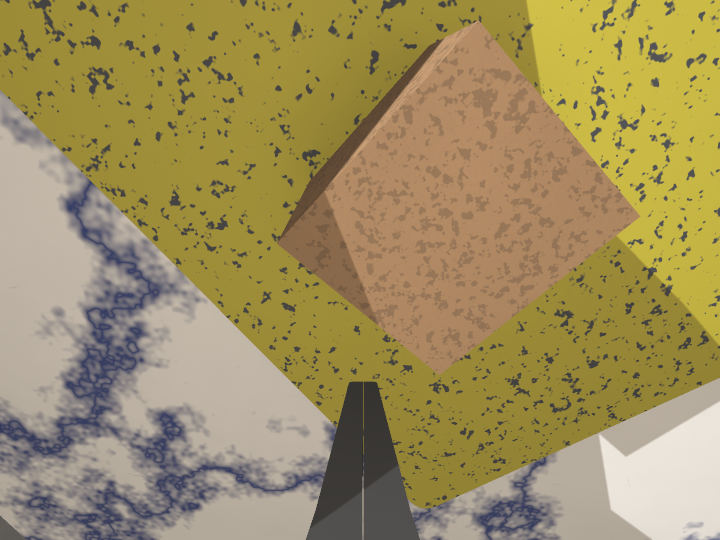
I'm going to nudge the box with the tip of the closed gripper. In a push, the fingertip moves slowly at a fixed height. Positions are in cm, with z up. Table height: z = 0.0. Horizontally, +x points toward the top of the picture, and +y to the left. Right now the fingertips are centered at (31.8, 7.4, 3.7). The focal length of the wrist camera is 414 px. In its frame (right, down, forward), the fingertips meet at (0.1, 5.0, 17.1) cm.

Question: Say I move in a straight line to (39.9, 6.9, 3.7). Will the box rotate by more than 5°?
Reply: Yes.
